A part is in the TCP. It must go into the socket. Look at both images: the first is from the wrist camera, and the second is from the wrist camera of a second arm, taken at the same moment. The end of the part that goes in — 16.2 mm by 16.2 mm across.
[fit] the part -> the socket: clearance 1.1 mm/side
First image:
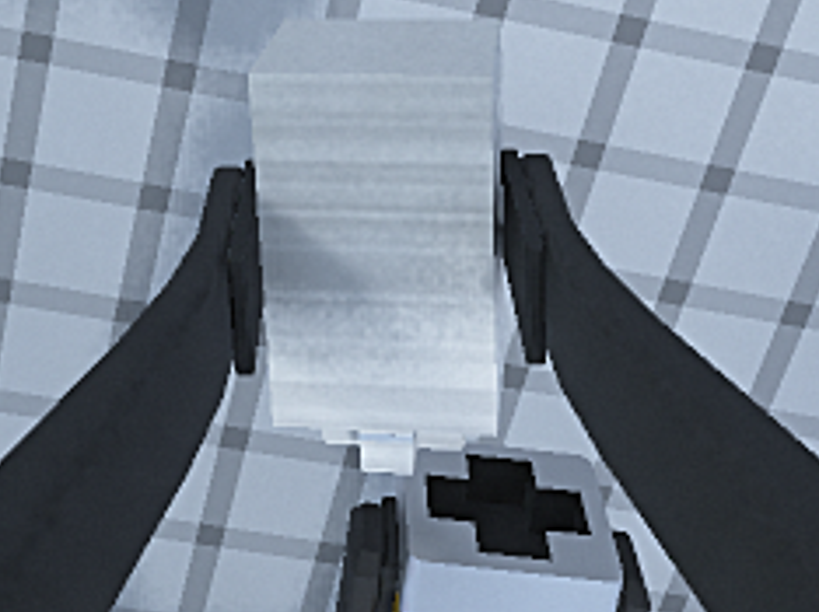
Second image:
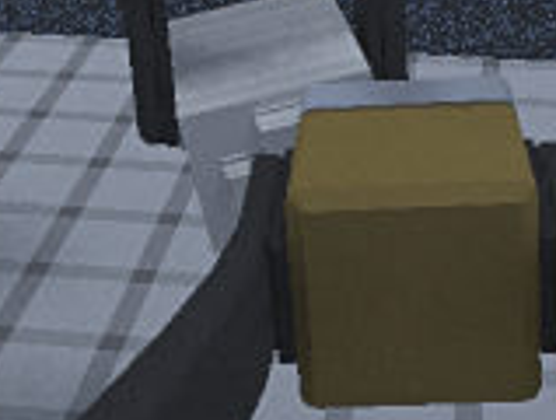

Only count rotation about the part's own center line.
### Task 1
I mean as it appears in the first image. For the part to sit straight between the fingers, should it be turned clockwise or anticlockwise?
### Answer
Anticlockwise

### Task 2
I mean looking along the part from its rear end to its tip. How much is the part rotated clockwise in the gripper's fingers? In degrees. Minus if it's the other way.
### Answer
8.4
